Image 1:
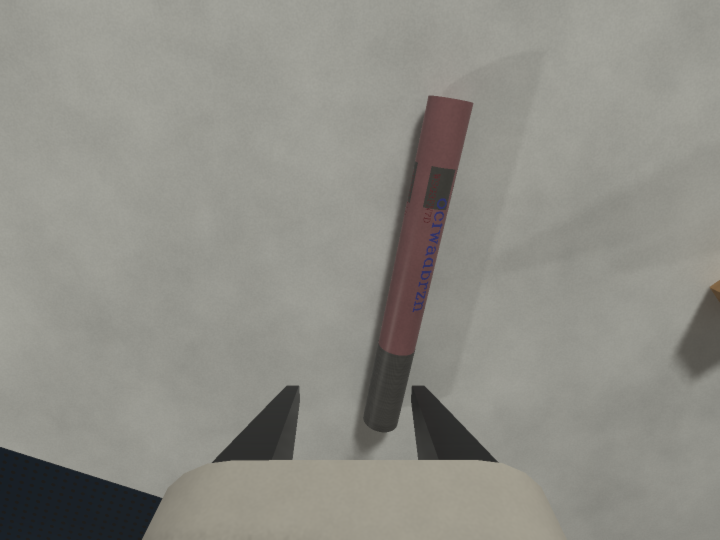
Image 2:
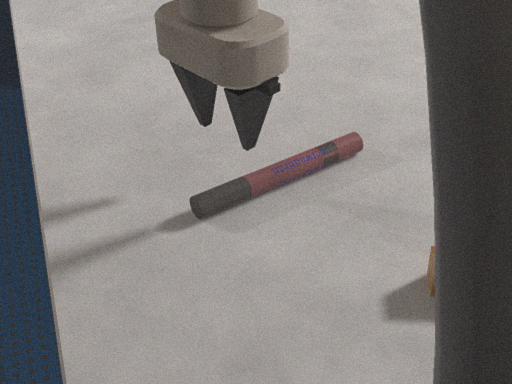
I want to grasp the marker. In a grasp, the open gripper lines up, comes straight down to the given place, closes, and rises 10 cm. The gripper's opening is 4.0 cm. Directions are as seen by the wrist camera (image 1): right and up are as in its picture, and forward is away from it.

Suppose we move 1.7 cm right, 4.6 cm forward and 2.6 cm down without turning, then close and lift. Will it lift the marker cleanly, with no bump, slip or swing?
Yes

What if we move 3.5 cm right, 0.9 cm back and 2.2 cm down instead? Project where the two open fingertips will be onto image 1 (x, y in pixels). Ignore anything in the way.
[399, 464] and [517, 464]

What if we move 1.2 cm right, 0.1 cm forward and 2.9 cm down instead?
[334, 472] and [444, 472]
